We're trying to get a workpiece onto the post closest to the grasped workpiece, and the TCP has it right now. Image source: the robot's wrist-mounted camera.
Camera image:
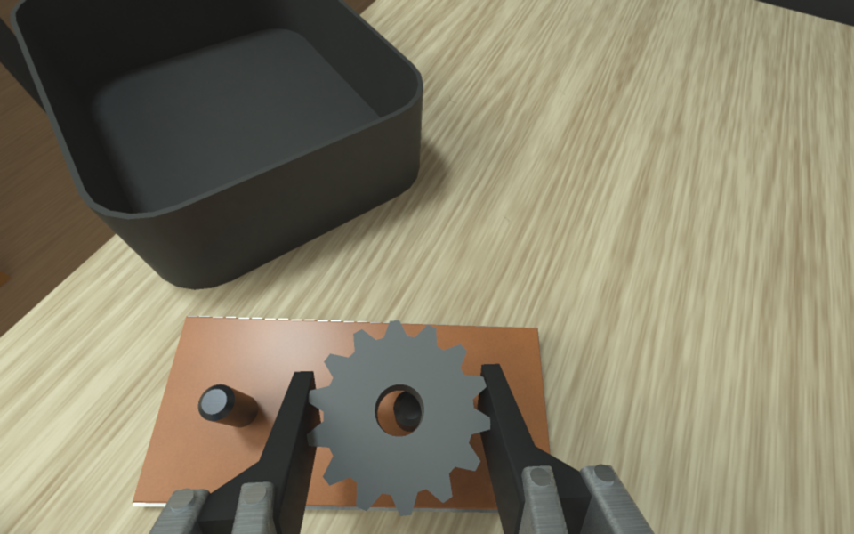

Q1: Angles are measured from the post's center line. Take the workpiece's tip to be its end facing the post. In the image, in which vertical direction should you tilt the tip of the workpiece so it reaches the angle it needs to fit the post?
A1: Down
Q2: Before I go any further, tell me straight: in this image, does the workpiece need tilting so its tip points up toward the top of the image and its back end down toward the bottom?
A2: No
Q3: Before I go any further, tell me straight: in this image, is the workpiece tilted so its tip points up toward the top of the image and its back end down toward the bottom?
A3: Yes
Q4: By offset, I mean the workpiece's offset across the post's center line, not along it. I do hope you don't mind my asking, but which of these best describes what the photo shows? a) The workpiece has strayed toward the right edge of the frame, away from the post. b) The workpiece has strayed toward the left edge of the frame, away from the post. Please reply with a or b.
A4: b
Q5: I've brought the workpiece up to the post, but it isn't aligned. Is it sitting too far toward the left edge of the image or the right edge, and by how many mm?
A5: The left edge, 3.7 mm
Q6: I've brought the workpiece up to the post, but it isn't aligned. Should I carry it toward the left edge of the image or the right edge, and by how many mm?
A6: The right edge, 3.7 mm
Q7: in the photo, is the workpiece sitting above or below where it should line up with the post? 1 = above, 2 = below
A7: 2
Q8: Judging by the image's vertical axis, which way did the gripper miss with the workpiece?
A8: Down
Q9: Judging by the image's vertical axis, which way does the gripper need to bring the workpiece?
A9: Up
